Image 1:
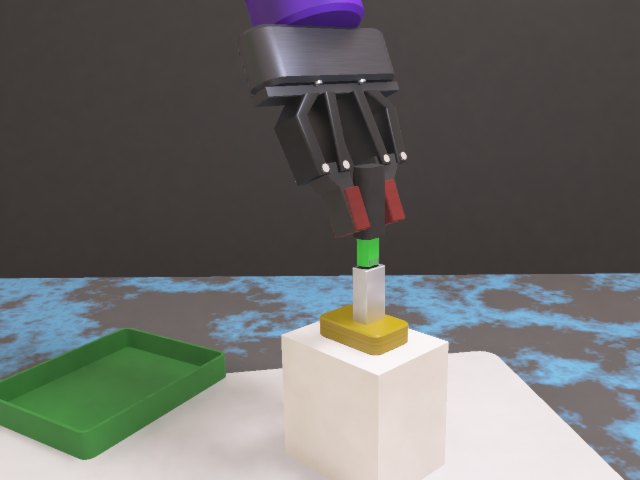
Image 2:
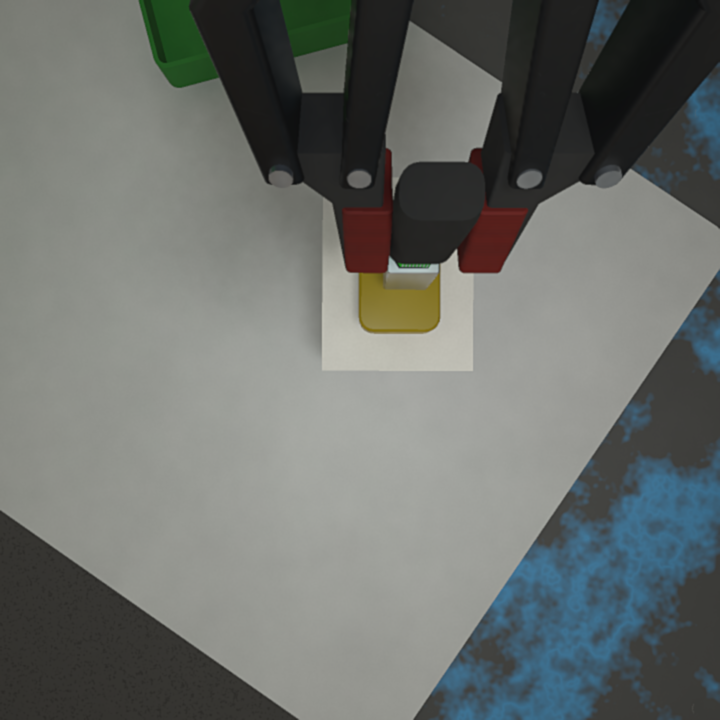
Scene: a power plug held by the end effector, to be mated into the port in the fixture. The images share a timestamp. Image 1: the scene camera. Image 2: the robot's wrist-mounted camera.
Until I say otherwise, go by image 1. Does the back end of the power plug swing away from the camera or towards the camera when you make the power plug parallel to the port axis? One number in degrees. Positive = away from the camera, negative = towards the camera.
0

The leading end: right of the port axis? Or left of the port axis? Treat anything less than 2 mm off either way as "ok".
ok

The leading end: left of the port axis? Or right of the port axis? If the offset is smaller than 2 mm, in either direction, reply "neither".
neither

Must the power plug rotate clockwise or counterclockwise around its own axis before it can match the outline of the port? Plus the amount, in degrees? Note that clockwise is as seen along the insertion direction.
0 degrees
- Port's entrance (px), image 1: x=368, y=266
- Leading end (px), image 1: x=369, y=264
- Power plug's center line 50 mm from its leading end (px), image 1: x=368, y=176
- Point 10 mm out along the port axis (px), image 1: x=368, y=249
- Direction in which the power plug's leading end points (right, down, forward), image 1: [0.02, 0.97, 0.25]
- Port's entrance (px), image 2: x=413, y=256
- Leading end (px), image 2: x=414, y=255
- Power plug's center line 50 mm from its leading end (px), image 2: x=437, y=201
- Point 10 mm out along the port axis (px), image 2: x=416, y=248
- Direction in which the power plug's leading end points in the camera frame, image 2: [0.01, 0.02, 1.00]
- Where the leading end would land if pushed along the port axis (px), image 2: x=414, y=256
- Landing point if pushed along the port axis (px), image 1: x=369, y=266

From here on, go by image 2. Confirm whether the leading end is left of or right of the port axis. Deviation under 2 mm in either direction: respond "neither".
neither
